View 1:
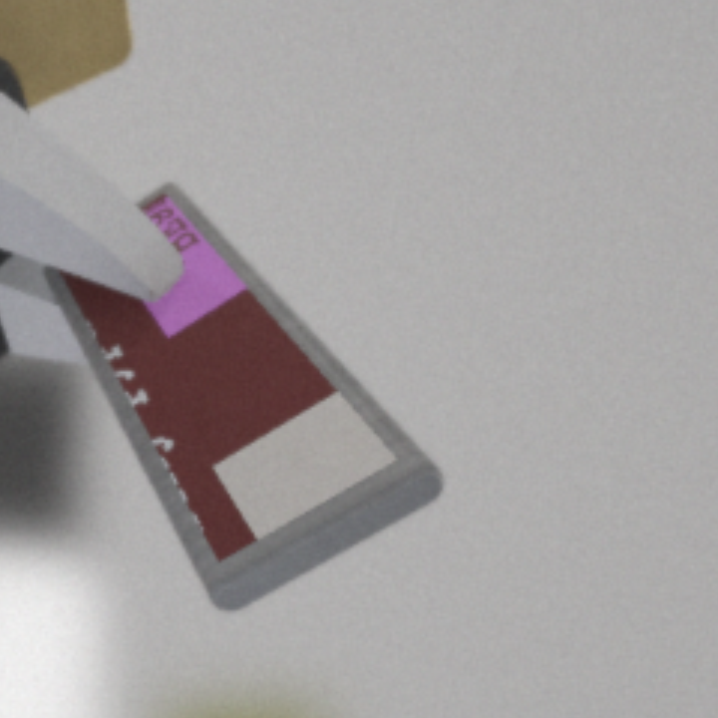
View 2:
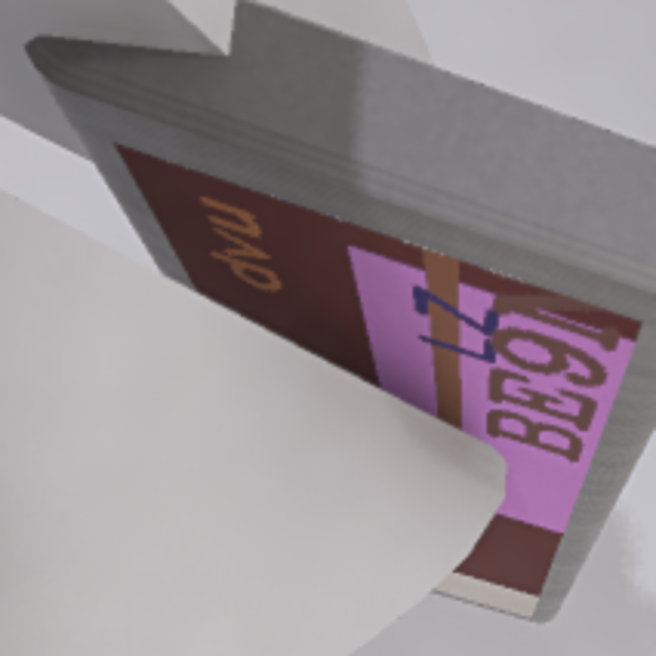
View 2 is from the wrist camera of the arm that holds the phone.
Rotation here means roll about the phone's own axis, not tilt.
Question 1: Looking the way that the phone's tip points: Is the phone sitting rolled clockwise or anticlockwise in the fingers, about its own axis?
clockwise
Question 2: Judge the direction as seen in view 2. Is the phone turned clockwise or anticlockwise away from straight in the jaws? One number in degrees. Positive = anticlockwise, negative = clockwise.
-15.6
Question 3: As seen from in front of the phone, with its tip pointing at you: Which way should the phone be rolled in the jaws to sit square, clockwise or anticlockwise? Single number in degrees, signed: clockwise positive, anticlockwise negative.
15.6
